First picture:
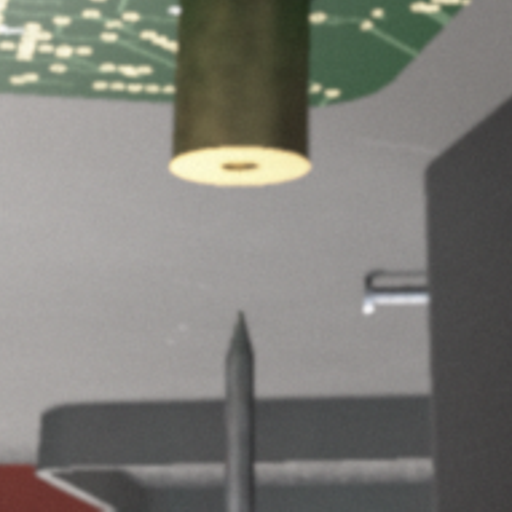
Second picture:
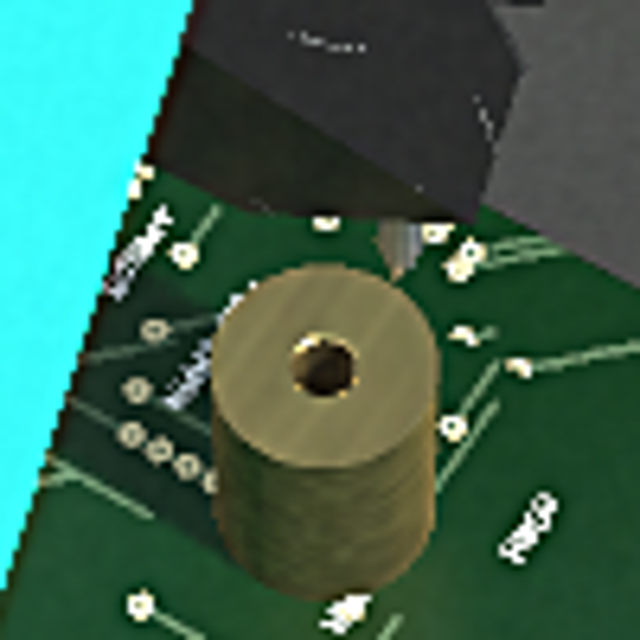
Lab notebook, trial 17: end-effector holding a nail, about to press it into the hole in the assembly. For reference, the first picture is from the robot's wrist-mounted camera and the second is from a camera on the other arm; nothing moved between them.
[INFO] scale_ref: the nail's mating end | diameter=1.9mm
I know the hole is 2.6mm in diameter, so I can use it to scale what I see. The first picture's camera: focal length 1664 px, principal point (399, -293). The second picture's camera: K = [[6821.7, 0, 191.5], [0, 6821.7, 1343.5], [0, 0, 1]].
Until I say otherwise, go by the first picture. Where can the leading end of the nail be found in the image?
(240, 310)

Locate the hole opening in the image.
(240, 166)

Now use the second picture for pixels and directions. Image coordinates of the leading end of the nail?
(396, 277)

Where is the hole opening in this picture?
(323, 366)

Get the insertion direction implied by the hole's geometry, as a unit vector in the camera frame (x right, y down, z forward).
[0.02, 0.36, 0.93]

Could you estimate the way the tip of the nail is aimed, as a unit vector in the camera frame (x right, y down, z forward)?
[-0.03, 0.36, 0.93]

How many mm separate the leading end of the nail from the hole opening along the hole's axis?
8.8 mm

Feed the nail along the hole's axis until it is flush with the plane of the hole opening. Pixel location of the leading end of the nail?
(395, 384)

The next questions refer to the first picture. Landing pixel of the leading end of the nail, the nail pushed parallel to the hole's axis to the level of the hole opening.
(243, 178)

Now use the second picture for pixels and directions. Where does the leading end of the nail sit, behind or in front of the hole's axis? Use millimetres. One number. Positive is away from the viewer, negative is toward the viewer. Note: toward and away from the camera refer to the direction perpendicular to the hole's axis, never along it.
-0.9

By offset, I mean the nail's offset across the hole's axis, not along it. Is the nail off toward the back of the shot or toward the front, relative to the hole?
Toward the front

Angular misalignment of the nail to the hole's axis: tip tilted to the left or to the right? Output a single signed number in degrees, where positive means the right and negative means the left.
-3

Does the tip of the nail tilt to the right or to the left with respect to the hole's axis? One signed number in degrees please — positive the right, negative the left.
-3

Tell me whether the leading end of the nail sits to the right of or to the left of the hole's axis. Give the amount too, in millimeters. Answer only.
2.9 mm right

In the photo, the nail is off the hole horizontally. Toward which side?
The right side
